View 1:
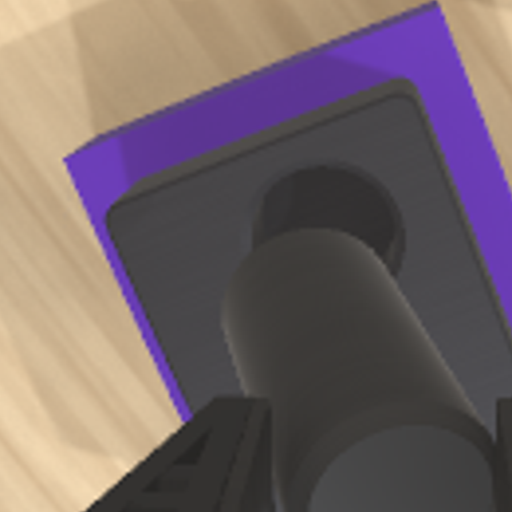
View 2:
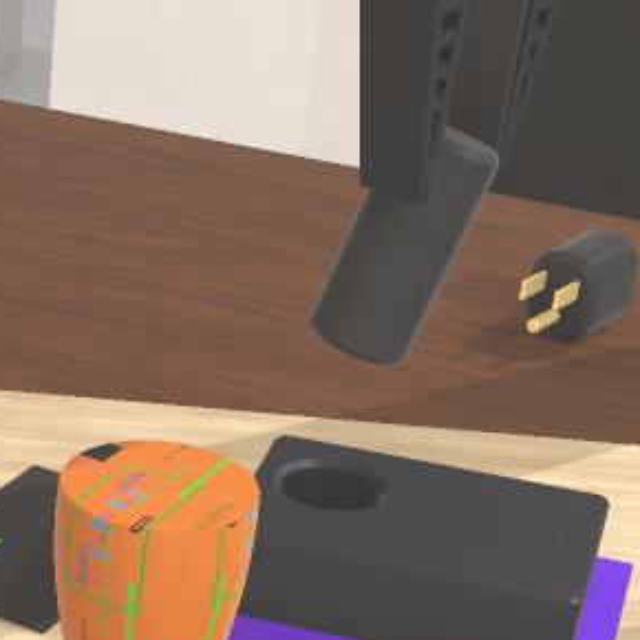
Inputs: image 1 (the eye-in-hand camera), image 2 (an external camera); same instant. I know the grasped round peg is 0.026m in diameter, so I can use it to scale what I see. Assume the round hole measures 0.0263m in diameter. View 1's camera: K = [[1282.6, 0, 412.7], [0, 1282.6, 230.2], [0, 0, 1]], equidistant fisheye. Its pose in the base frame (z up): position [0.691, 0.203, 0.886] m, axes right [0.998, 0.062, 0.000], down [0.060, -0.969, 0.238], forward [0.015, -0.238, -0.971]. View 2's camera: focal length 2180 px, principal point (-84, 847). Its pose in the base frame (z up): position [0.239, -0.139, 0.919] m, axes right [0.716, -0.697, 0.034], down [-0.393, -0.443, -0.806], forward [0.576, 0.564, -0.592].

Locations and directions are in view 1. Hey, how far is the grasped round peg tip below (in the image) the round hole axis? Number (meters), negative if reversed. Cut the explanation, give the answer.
0.000

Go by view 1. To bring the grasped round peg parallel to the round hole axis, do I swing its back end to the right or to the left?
Left

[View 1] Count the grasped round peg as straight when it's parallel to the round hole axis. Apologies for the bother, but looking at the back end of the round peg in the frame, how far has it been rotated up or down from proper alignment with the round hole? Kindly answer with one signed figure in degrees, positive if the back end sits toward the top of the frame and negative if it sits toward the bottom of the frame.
-9°

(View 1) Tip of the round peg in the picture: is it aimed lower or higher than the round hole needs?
higher
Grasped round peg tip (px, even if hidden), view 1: (305, 302)
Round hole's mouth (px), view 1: (322, 239)
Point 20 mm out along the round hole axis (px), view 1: (314, 269)
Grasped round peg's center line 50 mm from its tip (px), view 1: (392, 486)
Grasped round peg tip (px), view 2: (353, 345)
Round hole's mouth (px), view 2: (331, 484)
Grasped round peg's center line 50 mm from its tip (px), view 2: (444, 152)
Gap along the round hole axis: 0.038 m
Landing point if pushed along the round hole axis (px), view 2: (331, 484)
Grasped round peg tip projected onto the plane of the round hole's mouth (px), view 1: (322, 240)
